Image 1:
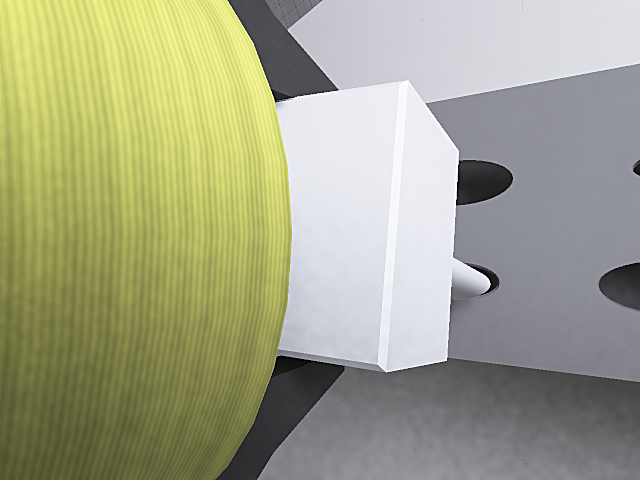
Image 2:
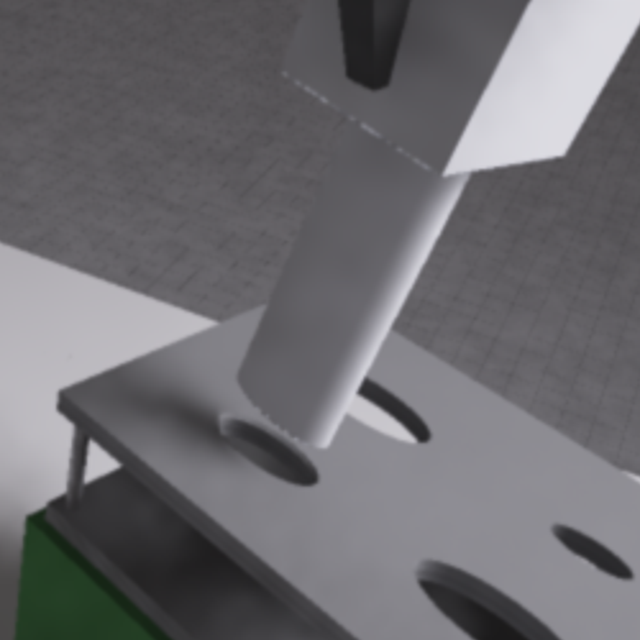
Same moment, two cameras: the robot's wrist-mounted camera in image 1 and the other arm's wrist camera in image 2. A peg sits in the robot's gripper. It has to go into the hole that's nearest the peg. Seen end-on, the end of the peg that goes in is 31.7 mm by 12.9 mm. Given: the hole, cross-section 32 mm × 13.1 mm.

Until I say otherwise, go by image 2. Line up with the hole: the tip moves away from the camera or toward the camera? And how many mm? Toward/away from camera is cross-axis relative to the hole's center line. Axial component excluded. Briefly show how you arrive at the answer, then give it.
Image 2: tip at [279, 412], hole at [266, 448]
Image 1: tip at [447, 282], hole at [456, 281]
Let g be the gap along the axis, d the offset away from image 2's camera, and s the offset to the right in image 2
s ≈ 0.9 mm
In image 2 it looks 9.7 mm out along the axis: 0.79 g + 0.62 d = 9.7
In image 1 it looks 0.1 mm across the axis (down is positive): -0.89 d - 0.45 s = 0.1
Solving: g = 12.7 mm, d = -0.6 mm
=> Away, 0.6 mm
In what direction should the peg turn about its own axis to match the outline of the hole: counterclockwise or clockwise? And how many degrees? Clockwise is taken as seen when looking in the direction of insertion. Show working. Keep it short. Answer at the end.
Across its tip, its midline runs from [242, 379] to [319, 447]
Matched to the hole, that would run from [241, 379] to [319, 446]
So it's rolled about 1° clockwise
=> Counterclockwise, 1°
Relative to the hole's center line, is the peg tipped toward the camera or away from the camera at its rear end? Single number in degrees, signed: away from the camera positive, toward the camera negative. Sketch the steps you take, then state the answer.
If it were straight, the peg would be seen about 54° from end-on
It's seen about 57° from end-on
Its rear end leans 57 - 54 = 3° away from the camera, so its tip points toward the camera
=> 3
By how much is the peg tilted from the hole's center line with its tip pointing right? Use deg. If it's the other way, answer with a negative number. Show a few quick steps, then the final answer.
Tip at [279, 412]
50 mm back along its center line: [359, 244]
If it were straight, that would be at [324, 240]
The difference has a component of 35.0 px right
At about 4.49 px/mm, that's 35.0 / 4.49 = 7.8 mm
Its rear end leans asin(7.8 / 50) = 9° that way, so its tip points left
=> -9
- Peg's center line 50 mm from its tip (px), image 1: [403, 266]
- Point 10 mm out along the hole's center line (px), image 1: [447, 281]
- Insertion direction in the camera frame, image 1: [0.57, 0.05, 0.82]
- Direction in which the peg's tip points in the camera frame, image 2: [-0.24, 0.75, 0.62]
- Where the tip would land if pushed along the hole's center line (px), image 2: [269, 450]
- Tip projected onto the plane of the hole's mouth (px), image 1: [458, 281]
